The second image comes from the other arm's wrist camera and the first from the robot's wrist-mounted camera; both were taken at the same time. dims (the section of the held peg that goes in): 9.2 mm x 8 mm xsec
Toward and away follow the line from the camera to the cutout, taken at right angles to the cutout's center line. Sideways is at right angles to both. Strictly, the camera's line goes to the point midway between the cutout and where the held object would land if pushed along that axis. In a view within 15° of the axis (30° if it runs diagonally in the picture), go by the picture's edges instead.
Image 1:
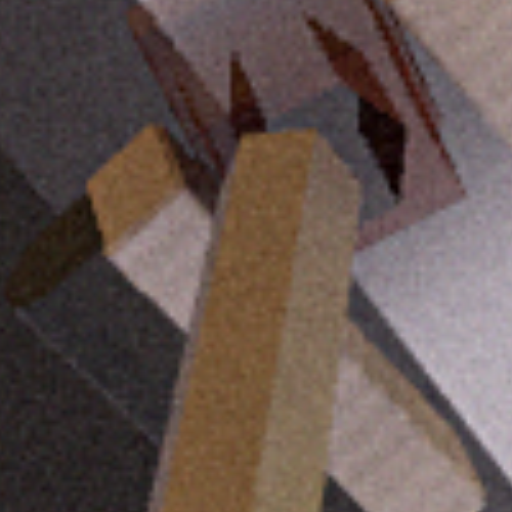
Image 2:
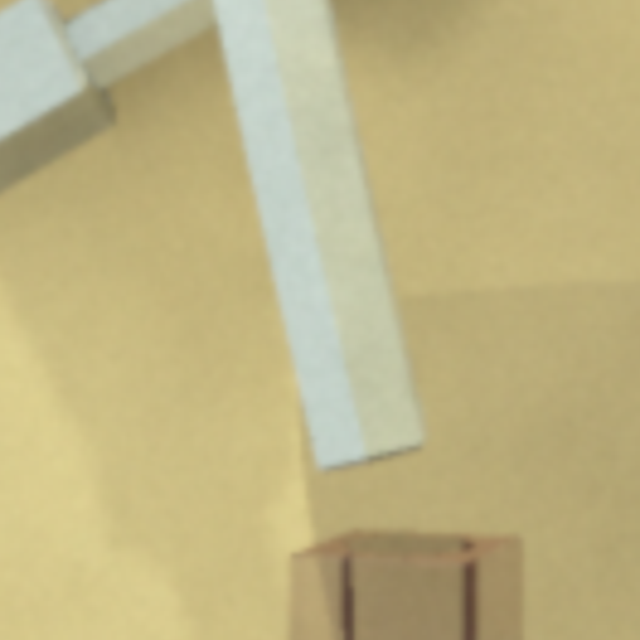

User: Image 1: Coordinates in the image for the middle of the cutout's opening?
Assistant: (334, 164)
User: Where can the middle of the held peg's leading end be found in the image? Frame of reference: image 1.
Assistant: (290, 189)
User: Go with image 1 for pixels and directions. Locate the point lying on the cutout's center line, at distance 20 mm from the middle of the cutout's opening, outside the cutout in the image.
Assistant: (390, 274)
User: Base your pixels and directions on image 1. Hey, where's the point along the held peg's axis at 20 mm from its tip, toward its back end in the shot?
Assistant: (264, 338)
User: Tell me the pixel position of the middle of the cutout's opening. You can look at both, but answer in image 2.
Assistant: (408, 544)
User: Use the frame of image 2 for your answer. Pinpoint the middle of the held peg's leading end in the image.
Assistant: (376, 459)
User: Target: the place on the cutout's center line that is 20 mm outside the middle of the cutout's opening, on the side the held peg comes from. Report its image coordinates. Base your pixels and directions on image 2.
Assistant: (407, 271)
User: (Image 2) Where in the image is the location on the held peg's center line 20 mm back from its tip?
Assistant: (316, 199)
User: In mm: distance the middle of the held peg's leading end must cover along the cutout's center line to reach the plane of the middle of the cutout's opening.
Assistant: 6 mm
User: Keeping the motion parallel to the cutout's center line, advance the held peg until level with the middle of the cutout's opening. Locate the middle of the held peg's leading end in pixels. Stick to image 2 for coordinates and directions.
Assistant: (377, 538)
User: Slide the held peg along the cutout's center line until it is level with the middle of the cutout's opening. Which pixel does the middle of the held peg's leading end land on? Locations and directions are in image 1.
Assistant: (276, 159)
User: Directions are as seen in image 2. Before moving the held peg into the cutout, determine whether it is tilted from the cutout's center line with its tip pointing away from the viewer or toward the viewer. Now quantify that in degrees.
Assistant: 6 deg toward
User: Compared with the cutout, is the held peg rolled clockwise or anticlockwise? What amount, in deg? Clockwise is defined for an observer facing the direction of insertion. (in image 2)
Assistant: 17 deg clockwise
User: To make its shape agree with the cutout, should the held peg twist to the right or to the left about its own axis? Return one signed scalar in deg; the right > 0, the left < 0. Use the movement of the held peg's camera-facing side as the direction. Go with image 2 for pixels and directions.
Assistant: +17
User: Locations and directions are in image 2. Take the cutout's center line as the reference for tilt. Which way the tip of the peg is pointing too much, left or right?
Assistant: It points too much to the right.
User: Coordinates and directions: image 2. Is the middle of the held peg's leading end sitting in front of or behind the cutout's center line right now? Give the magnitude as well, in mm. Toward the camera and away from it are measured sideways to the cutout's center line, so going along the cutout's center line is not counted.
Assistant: 3 mm behind
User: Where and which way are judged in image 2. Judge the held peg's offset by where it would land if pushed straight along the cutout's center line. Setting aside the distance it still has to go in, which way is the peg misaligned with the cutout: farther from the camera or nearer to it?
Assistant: Farther
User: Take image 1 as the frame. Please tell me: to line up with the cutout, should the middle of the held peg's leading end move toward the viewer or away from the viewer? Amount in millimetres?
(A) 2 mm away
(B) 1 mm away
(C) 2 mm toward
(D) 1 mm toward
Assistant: A
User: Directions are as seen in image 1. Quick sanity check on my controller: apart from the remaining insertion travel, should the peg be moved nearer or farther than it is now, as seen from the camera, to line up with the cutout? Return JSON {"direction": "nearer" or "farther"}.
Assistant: {"direction": "farther"}
